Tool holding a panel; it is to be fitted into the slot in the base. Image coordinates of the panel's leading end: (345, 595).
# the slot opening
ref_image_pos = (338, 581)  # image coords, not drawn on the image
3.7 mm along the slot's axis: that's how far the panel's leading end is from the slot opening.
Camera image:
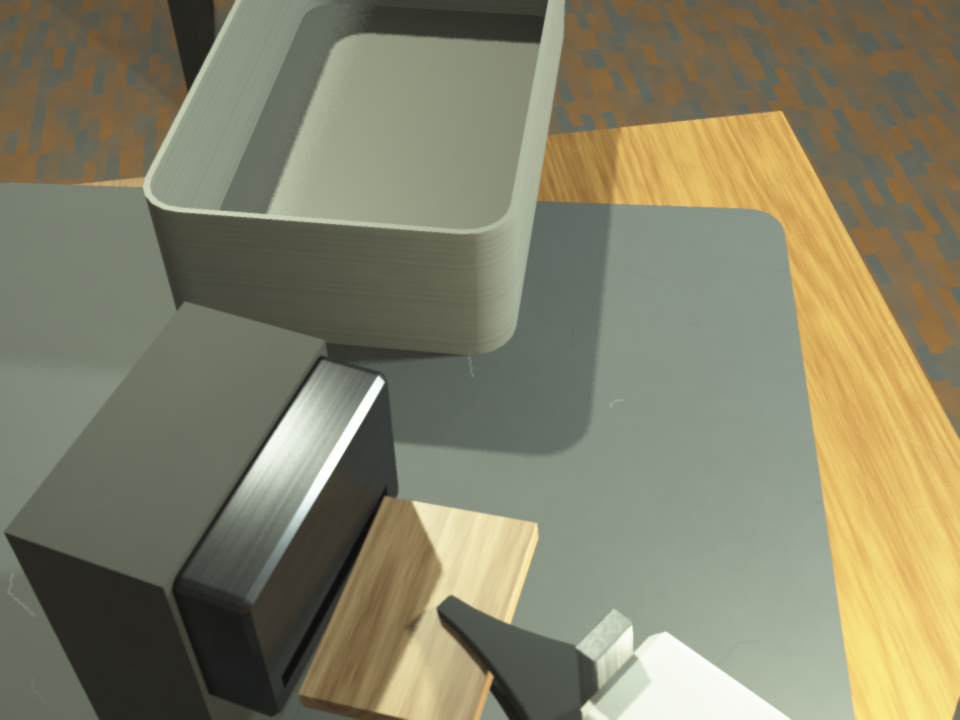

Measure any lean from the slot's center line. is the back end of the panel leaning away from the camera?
no
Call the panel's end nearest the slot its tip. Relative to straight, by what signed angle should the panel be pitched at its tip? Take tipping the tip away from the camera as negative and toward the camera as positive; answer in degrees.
+2°
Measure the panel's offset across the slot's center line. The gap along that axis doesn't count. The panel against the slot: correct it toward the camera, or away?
away
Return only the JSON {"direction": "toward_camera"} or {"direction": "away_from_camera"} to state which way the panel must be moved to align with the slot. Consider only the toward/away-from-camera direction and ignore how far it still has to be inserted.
{"direction": "away_from_camera"}
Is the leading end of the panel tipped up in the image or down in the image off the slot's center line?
Down
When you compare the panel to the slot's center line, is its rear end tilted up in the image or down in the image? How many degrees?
6 deg up
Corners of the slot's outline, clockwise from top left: (386, 484), (388, 499), (285, 689), (281, 676)
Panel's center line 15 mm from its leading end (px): (396, 605)
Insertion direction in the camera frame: [-0.93, -0.25, 0.26]
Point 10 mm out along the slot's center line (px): (371, 592)
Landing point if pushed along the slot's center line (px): (333, 591)
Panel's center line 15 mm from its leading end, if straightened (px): (395, 612)
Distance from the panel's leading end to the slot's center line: 3.3 mm
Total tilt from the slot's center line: 7 deg
